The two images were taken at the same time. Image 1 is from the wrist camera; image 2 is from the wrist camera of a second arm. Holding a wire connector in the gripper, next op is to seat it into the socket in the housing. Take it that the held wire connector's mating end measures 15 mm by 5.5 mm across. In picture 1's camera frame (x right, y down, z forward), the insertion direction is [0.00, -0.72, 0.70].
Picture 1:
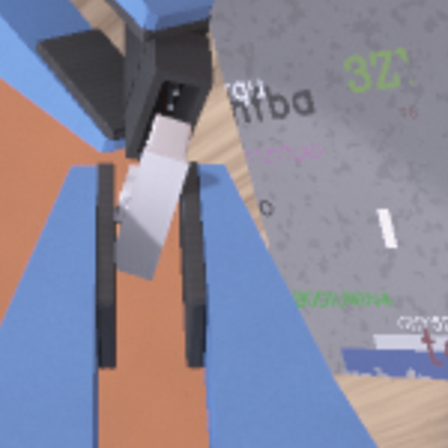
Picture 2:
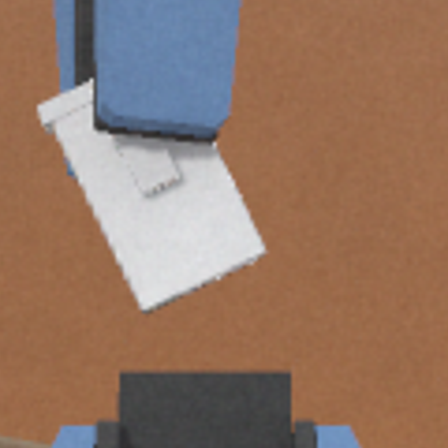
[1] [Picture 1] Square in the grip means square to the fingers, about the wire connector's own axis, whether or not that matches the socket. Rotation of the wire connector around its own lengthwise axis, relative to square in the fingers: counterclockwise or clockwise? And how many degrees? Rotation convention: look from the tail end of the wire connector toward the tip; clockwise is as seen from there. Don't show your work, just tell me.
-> 17 degrees clockwise
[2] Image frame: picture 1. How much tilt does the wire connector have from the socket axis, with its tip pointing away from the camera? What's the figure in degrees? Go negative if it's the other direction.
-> 29
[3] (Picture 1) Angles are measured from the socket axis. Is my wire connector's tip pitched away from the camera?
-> Yes.
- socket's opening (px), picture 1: (168, 121)
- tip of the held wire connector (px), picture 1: (160, 166)
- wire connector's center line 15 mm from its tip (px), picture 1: (153, 195)
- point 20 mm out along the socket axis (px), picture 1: (172, 214)
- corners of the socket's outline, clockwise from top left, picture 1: (163, 79), (201, 87), (172, 159), (136, 153)
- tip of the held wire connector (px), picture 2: (204, 284)
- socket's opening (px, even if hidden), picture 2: (204, 380)
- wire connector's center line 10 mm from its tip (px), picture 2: (165, 202)
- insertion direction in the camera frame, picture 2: [0.00, 0.99, -0.17]
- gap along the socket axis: 10.5 mm
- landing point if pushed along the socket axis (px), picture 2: (205, 377)
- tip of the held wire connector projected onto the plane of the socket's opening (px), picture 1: (158, 119)
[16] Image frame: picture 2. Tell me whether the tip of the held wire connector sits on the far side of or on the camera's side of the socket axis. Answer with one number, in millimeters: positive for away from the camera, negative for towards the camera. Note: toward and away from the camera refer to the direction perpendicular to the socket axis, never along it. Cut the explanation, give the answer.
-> -1.6
